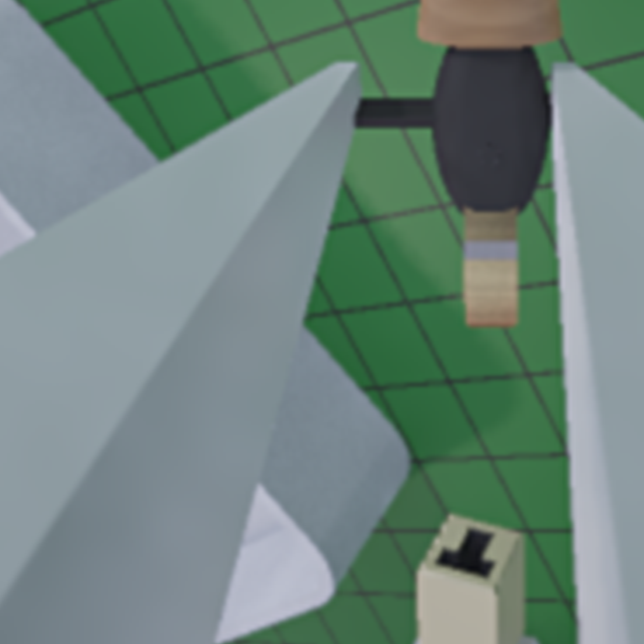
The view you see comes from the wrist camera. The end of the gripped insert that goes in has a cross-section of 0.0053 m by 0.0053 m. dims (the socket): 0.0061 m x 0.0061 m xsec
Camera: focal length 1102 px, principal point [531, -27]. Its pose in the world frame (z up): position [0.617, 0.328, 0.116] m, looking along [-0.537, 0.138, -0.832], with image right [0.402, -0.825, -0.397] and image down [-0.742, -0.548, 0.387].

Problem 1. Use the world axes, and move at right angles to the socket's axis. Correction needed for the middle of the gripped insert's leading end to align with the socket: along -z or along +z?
+z
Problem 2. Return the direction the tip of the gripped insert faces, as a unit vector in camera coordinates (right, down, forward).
[0.00, 0.96, 0.26]
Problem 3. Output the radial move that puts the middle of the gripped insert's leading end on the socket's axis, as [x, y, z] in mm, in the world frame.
[0.2, 0.9, 4.1]
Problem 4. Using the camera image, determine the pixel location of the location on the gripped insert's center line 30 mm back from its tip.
[490, 50]
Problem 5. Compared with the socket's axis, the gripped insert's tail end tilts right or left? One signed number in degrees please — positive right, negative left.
0
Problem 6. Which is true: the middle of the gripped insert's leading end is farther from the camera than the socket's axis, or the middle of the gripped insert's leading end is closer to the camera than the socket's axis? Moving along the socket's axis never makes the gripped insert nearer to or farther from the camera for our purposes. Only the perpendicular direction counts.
Farther
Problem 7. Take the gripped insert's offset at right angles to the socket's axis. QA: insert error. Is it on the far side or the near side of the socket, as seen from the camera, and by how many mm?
Far side, 3.4 mm
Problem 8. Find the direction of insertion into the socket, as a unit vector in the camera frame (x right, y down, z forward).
[0.00, 0.96, 0.26]
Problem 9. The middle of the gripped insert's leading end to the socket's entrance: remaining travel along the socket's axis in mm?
27.2 mm
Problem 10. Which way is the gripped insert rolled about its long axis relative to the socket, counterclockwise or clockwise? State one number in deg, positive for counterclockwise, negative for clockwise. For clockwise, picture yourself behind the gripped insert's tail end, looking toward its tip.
19
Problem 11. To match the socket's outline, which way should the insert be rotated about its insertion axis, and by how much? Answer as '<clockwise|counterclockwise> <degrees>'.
clockwise 19
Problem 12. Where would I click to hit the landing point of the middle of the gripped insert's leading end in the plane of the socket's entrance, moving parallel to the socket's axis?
[493, 526]
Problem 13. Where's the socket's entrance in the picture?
[471, 550]
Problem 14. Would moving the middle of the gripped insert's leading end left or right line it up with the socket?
Left
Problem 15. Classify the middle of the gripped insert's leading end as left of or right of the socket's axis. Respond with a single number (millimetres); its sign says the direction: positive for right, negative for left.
2.5
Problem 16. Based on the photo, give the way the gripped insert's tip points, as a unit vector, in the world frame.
[-0.86, -0.49, 0.15]
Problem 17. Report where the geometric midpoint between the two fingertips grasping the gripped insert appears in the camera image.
[456, 80]
